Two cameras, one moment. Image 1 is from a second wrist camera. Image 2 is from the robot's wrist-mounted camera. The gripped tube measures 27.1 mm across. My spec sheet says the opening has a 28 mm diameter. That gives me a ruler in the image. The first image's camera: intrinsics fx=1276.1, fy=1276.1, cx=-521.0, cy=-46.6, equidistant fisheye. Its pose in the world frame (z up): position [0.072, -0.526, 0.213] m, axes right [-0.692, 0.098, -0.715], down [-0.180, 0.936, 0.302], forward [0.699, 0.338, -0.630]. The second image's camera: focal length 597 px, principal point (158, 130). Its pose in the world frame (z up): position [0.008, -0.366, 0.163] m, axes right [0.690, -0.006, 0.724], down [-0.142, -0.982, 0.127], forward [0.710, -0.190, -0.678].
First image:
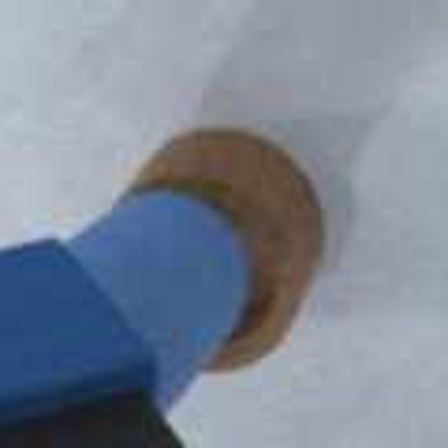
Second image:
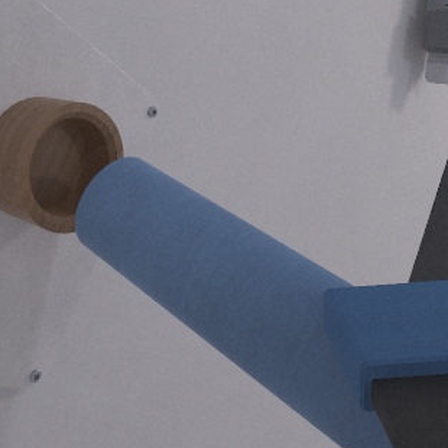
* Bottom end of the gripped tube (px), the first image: (162, 280)
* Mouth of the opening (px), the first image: (194, 278)
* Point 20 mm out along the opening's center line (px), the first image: (153, 345)
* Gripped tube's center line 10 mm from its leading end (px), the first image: (143, 298)
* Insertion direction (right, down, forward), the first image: [0.72, -0.30, 0.63]
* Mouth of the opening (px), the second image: (75, 168)
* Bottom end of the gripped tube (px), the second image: (115, 203)
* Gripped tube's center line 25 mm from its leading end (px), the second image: (184, 250)
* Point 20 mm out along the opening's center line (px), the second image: (124, 181)
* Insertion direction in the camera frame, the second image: [-0.72, -0.13, 0.68]
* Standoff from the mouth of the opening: 13.9 mm
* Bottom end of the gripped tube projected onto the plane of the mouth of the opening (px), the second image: (82, 192)
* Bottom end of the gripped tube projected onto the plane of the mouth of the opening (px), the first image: (190, 235)
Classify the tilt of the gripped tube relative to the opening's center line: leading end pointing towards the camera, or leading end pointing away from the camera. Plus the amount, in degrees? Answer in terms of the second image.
7 degrees towards
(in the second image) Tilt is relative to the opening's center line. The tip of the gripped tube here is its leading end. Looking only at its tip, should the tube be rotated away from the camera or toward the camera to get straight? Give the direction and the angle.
Away from the camera, 7°
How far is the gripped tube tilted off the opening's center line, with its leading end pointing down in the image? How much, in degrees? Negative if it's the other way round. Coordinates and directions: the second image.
-14
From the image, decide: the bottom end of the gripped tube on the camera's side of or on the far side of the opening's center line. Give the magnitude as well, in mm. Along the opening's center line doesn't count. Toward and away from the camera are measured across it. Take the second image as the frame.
5.0 mm to the far side
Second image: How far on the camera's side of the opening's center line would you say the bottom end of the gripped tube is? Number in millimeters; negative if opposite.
-5.0
